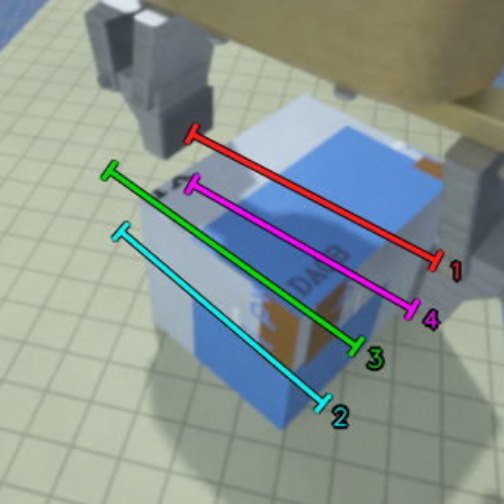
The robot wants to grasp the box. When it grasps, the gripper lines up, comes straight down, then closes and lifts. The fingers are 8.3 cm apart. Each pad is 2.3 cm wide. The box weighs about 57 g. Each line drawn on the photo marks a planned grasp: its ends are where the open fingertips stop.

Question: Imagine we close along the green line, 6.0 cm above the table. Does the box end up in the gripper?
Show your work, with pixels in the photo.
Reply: Open fingertips: (109, 170) and (356, 346)
Way in: clear.
Between the pads: nothing. They close 0.4 cm short of it.
Answer: No
